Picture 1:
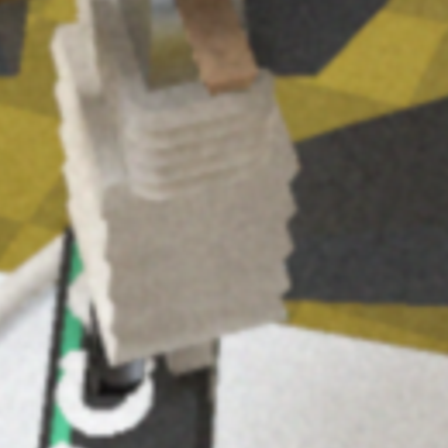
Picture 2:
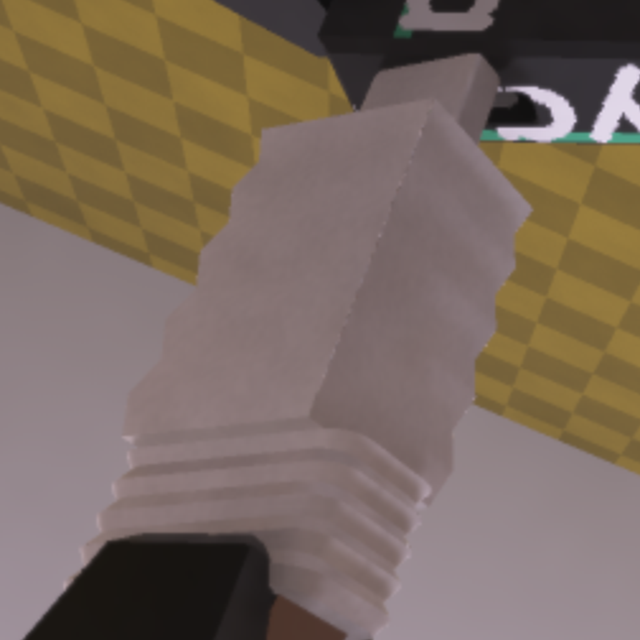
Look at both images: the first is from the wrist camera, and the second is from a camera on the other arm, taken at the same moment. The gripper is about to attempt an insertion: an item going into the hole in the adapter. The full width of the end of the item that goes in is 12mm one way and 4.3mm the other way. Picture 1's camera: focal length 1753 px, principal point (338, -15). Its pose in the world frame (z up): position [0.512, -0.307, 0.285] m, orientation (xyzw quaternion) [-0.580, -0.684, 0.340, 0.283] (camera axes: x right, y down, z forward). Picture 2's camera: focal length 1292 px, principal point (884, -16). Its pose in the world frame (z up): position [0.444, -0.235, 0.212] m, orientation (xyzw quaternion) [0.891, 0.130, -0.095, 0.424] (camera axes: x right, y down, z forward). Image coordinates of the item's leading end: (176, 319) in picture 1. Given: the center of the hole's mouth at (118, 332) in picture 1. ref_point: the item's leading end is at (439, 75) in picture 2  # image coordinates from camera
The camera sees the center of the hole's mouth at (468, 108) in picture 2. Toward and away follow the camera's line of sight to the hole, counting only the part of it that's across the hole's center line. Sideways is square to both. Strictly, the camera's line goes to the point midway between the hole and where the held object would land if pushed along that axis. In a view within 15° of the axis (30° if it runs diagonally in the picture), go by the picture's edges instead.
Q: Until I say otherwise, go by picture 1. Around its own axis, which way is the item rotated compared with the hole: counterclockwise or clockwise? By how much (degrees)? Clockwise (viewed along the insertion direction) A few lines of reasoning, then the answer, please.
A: Across its tip, its midline runs from (156, 324) to (196, 314)
Matched to the hole, that would run from (156, 318) to (197, 320)
So it's rolled about 19° counterclockwise
So: Counterclockwise, 19 deg
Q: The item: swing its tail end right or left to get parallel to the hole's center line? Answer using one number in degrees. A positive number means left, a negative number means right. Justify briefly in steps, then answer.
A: Tip at (176, 319)
30 mm back along its center line: (173, 147)
If it were straight, that would be at (161, 159)
The difference has a component of 13.0 px right
At about 11.71 px/mm, that's 13.0 / 11.71 = 1.1 mm
Its tail end leans asin(1.1 / 30) = 2° that way, so its tip points left
So: 2
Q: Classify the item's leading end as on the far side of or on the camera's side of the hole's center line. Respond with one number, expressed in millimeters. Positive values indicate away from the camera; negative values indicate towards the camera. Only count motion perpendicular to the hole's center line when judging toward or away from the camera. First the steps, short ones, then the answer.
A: Picture 1: tip at (176, 319), hole at (118, 332)
Picture 2: tip at (439, 75), hole at (468, 108)
Let g be the gap along the axis, d the offset away from picture 1's camera, and s the offset to the right in picture 1
s ≈ 5.9 mm
In picture 1 it looks 0.2 mm out along the axis: 0.45 g + 0.89 d - 0.03 s = 0.2
In picture 2 it looks -2.4 mm out along the axis: 0.82 g + 0.31 d - 0.48 s = -2.4
Solving: g = 0.5 mm, d = 0.2 mm
So: 0.2
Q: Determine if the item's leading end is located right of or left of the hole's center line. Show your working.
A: Tip at (176, 319), hole at (118, 332)
Gap along the axis ≈ 0.4 mm
Pushed straight in, it lands at (176, 321)
Its miss has a component of 59.7 px right
Scale that way ≈ 10.18 px/mm
Offset = 59.7 / 10.18 = 5.9 mm
So: Right
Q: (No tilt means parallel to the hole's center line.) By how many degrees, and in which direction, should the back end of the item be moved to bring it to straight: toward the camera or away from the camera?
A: 2°, toward the camera
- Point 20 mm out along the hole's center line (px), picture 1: (102, 232)
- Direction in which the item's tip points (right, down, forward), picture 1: [-0.06, 0.64, 0.77]
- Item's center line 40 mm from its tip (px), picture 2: (275, 483)
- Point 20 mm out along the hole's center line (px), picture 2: (414, 287)
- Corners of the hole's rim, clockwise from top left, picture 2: (395, 90), (528, 93), (538, 125), (409, 123)
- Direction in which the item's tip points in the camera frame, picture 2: [0.07, -0.71, 0.70]
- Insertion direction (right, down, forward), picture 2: [0.02, -0.73, 0.68]
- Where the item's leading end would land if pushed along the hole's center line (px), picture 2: (440, 72)
